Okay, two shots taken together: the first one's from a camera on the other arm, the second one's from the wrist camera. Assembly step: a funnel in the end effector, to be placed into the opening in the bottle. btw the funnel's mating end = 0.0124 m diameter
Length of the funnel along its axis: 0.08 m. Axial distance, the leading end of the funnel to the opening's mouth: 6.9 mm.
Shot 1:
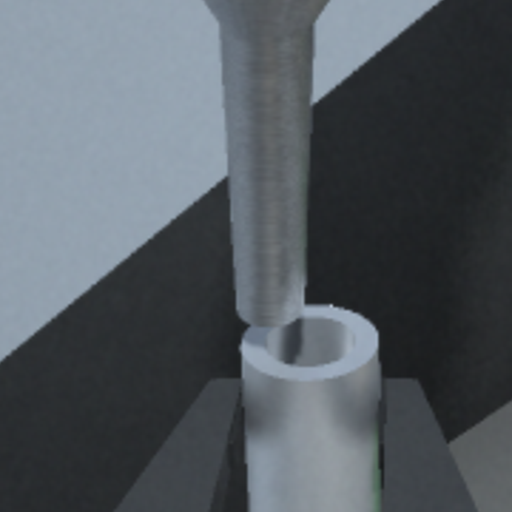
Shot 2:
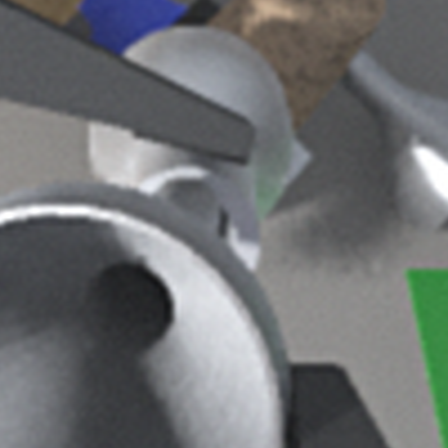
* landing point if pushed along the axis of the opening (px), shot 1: [272, 347]
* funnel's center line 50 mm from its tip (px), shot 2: [121, 321]

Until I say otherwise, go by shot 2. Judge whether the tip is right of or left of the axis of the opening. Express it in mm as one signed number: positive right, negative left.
-0.3
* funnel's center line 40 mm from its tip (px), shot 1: [267, 59]
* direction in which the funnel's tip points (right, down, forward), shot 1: [-0.04, 0.90, 0.44]
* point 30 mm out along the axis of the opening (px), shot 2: [184, 301]
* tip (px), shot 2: [184, 211]
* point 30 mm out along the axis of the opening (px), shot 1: [305, 156]

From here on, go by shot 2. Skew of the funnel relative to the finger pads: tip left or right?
right
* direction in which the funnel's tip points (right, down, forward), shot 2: [0.12, -0.07, 0.99]
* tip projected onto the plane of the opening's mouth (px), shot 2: [185, 199]
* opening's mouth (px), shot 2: [187, 240]

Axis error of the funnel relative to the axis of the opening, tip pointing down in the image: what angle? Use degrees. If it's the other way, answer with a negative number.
0

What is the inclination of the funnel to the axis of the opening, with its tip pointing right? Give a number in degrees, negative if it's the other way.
7
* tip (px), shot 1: [270, 306]

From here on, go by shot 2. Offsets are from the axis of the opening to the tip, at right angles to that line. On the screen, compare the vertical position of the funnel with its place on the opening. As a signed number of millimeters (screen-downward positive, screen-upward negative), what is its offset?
-5.8 mm

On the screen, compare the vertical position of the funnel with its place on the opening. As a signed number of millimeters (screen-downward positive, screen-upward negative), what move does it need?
+5.8 mm
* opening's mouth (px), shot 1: [310, 340]

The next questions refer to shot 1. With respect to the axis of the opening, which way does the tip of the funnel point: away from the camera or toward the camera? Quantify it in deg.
away, 7 degrees

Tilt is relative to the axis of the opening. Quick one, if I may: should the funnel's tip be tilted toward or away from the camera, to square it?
Toward

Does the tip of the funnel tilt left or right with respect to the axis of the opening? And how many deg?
left, 1 degree

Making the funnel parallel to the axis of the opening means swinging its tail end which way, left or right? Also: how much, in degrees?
left, 1 degree

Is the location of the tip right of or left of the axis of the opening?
left

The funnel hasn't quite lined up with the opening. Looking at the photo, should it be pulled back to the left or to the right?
It should be pulled back to the right.
